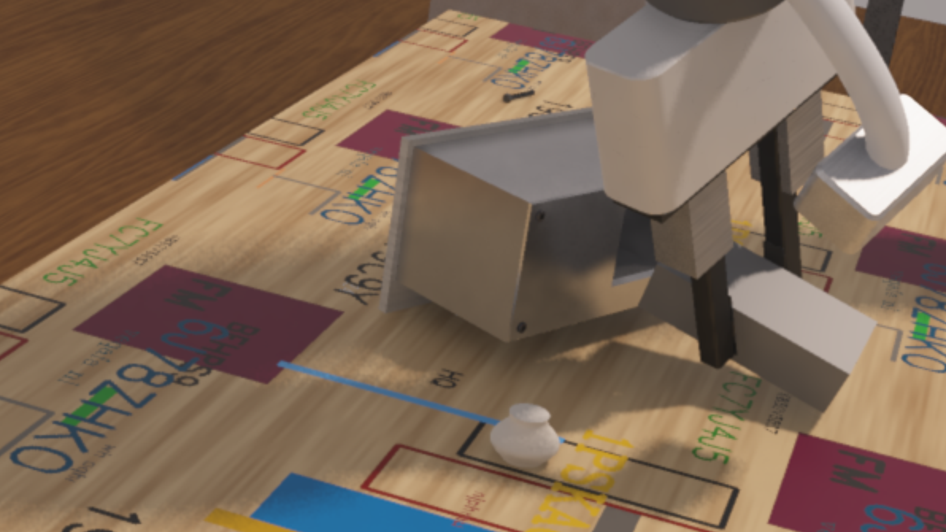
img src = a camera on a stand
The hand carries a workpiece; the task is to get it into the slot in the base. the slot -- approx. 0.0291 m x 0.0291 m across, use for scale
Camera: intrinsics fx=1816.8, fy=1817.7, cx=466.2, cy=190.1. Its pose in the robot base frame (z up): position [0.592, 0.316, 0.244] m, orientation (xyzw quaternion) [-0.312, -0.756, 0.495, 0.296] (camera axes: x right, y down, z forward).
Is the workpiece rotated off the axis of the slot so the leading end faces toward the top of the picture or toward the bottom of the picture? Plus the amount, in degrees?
Up, 4°

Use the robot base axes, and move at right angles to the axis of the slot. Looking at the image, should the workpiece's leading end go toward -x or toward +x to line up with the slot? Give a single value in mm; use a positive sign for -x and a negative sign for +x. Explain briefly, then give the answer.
Move toward the bottom of the picture ≈ -4.3 mm, along [0.42, -0.05, -0.90]
Move away from the viewer ≈ 7.9 mm, along [-0.90, 0.11, -0.43]
x: -4.3 × 0.42 + 7.9 × -0.9 = -8.9 mm
Answer: 8.9

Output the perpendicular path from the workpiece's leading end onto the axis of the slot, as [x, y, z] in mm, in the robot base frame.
[-8.9, 1.1, 0.5]

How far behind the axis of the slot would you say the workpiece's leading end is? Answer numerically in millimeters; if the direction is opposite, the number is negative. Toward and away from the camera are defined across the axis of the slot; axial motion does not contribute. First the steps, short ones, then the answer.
Leading end at (662, 260), slot at (646, 240)
Gap along the axis ≈ 16.1 mm
Pushed straight in, it lands at (631, 245)
Its miss has a component of 12.0 px toward the viewer
Scale that way ≈ 1.52 px/mm
Offset = 12.0 / 1.52 = 7.9 mm
Answer: -7.9

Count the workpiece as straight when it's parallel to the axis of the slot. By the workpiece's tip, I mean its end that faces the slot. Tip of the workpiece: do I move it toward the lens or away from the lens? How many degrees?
Away from the lens, 30°

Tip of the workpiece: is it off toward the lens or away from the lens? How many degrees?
Toward the lens, 30°

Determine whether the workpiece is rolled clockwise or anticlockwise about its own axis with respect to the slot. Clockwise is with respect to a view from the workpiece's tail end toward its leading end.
Anticlockwise

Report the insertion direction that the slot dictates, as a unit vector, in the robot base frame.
[-0.12, -0.99, 0.00]

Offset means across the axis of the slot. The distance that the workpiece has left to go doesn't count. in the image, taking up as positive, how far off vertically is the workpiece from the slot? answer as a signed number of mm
-4.3 mm

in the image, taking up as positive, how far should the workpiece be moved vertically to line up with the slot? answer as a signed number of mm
+4.3 mm
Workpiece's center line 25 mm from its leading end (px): (721, 294)
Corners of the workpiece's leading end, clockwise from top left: (688, 215), (668, 257), (637, 305), (656, 264)
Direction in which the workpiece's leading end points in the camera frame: [-0.85, -0.49, 0.18]
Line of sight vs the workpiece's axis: 86°
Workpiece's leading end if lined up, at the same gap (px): (678, 255)
